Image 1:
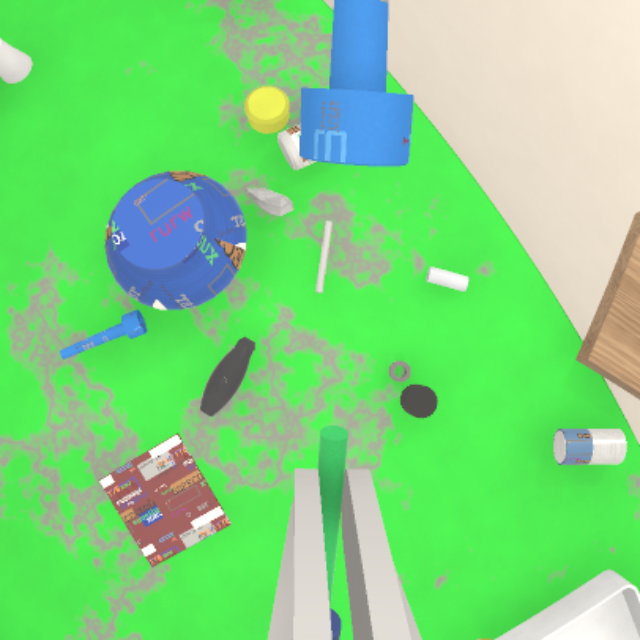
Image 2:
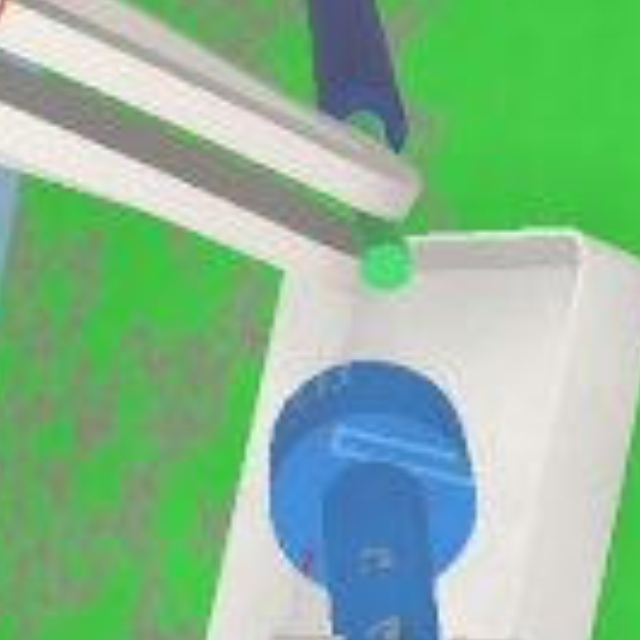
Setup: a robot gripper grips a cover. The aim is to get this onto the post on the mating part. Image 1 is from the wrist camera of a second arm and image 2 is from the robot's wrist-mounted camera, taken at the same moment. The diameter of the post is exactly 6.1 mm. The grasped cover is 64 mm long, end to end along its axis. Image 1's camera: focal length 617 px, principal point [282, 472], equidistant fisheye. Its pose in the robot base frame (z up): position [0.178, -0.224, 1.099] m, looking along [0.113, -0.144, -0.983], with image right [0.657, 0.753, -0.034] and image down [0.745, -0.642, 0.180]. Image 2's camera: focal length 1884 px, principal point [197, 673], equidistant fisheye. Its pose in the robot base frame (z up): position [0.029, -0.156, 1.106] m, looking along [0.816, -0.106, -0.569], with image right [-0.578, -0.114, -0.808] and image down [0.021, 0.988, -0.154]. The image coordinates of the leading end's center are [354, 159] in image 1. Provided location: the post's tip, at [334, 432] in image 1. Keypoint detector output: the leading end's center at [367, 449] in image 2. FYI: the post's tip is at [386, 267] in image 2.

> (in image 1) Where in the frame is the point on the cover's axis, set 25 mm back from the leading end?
[360, 11]

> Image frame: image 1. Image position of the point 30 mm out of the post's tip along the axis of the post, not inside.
[344, 296]

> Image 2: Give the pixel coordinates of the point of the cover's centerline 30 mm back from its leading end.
[384, 615]

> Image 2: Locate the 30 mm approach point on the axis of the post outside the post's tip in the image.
[402, 366]

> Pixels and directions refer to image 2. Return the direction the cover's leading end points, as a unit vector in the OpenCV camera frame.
[0.04, -0.53, 0.85]

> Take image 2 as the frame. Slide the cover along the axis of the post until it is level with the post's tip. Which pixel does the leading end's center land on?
[345, 242]

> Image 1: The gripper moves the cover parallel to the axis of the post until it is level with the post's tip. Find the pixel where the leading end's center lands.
[333, 448]

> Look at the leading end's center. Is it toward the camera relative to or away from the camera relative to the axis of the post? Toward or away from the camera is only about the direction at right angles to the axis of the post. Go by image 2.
Toward

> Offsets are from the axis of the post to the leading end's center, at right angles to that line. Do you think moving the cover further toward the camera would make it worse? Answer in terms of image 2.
Yes

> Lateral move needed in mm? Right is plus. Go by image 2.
4.4 mm

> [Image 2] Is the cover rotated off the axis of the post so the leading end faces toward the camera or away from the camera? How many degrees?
Away, 0.3°

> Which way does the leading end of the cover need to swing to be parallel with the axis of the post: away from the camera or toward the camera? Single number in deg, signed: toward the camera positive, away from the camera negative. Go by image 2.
0.3

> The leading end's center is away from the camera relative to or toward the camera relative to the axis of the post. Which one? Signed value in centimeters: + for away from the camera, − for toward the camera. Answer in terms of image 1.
-0.59

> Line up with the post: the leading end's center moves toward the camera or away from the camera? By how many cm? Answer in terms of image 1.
Away, 0.59 cm
